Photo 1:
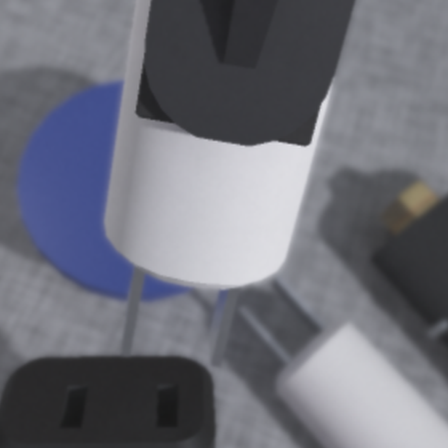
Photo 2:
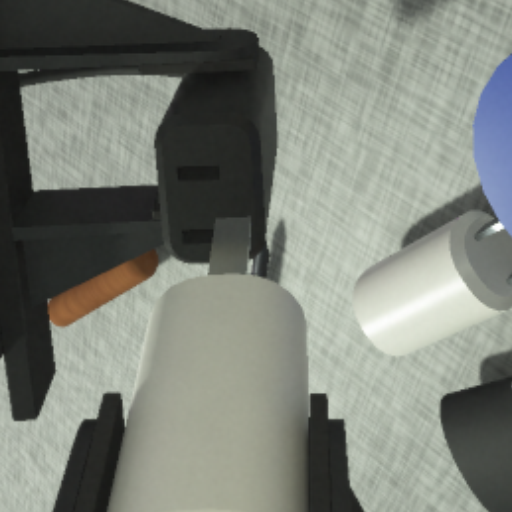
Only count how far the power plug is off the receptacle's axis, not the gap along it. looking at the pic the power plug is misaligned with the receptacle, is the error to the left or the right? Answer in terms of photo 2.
to the right
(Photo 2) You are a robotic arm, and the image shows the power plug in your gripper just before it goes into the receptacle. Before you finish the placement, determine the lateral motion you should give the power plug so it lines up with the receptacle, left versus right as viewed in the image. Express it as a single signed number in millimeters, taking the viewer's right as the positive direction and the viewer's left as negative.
-8.2 mm
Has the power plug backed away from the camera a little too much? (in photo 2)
Yes
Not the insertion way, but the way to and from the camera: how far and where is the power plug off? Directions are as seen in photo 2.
4.6 mm too far from the camera
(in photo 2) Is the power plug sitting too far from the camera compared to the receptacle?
Yes
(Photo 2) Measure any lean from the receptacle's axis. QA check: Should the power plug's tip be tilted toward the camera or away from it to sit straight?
The tip should be tilted 9° away from the camera.
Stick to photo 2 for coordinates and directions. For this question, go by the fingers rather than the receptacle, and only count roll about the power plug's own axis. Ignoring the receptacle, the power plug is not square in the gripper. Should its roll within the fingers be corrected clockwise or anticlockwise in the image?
Clockwise
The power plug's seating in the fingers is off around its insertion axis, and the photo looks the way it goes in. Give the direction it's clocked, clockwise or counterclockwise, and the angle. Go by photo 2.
counterclockwise, 4°
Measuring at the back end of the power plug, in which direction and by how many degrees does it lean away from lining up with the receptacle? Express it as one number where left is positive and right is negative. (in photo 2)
-4°
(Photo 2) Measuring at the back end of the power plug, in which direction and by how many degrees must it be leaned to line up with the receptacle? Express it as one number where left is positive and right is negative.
+4°
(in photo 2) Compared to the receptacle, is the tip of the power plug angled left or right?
Left.
